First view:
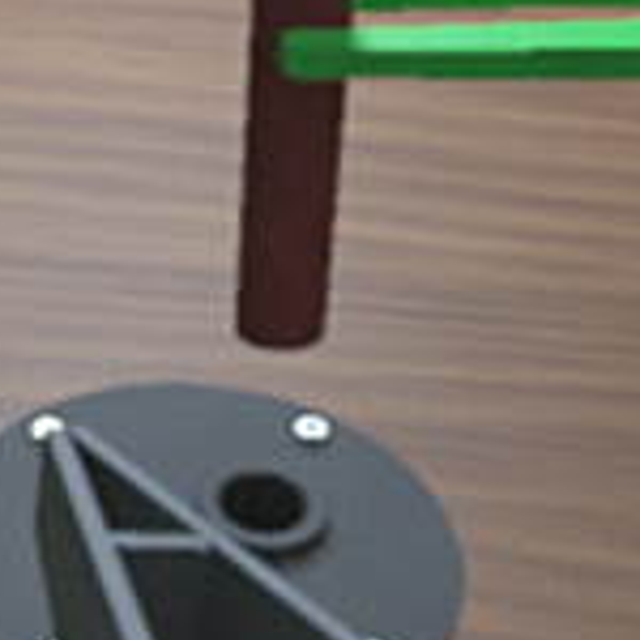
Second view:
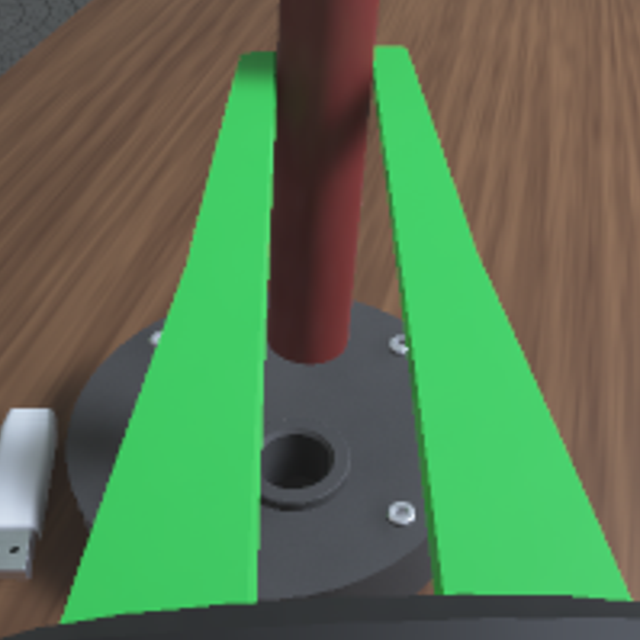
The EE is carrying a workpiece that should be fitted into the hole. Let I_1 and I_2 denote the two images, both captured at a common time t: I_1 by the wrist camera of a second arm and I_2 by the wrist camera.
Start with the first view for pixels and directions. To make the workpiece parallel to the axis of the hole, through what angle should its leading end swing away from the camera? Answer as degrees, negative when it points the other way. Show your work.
If it were straight, the workpiece would be seen about 55° from end-on
It's seen about 59° from end-on
Its top leans 59 - 55 = 4° further from the camera, so its leading end points nearer to the camera
Answer: 4
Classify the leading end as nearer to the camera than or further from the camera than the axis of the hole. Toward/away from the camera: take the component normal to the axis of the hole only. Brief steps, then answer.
The first view: leading end at (279, 328), hole at (262, 501)
The second view: leading end at (307, 337), hole at (293, 458)
Let g be the gap along the axis, d the offset away from the first view's camera, and s the offset to the right in the first view
s ≈ -2.1 mm
In the first view it looks 30.3 mm out along the axis: 0.75 g + 0.66 d = 30.3
In the second view it looks 4.8 mm across the axis (right is positive): 0.92 d - 0.39 s = 4.8
Solving: g = 36.6 mm, d = 4.3 mm
Answer: Further
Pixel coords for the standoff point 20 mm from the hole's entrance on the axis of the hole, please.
(276, 418)
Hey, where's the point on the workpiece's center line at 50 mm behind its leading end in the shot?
(298, 53)
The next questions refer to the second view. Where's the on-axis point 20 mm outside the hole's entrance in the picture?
(287, 397)
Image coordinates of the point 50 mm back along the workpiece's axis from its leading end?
(322, 103)
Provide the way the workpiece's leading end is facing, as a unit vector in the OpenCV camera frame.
[-0.06, 0.90, 0.43]
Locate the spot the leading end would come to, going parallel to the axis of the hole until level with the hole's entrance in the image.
(315, 455)
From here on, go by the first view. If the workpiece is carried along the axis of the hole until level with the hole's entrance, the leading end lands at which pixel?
(253, 485)
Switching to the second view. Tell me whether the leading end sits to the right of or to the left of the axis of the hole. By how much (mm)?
Right, 4.8 mm
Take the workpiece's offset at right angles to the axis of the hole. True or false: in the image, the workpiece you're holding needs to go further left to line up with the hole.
True
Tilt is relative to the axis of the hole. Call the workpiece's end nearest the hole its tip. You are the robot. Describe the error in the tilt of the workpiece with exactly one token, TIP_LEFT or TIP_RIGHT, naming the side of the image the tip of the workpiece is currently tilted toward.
TIP_LEFT
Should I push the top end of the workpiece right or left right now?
Left
